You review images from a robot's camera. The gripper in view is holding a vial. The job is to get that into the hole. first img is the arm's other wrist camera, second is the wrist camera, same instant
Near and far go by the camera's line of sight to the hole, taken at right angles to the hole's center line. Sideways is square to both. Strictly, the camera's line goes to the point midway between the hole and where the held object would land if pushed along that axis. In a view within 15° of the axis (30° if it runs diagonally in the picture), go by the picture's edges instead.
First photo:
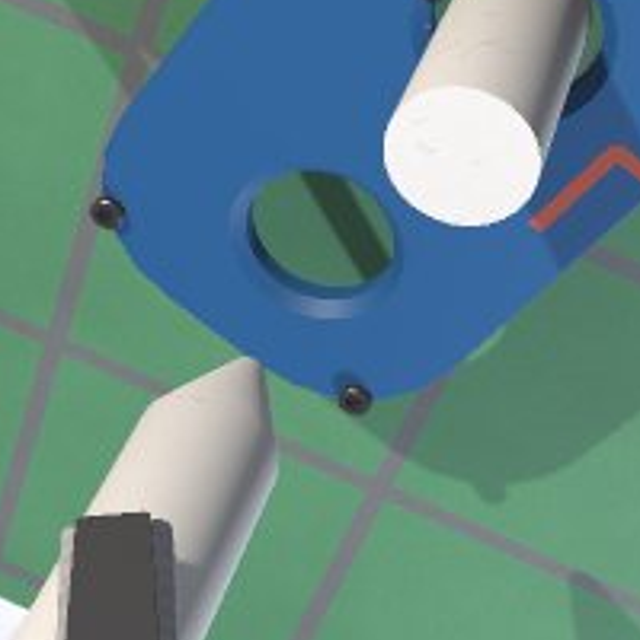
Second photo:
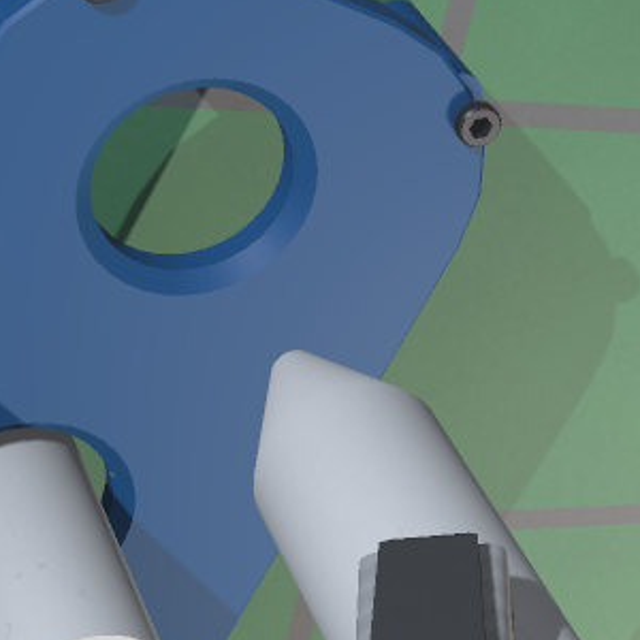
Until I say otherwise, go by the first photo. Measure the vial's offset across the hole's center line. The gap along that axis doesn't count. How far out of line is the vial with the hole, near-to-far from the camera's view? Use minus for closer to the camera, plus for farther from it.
-1.3 mm
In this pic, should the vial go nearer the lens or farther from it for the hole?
Farther
